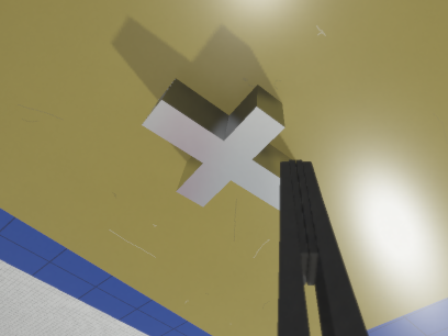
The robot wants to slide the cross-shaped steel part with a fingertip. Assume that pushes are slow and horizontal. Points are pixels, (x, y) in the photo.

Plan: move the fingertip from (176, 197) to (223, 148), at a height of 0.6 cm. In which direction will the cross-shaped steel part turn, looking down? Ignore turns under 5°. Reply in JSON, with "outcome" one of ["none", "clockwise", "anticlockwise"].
{"outcome": "none"}
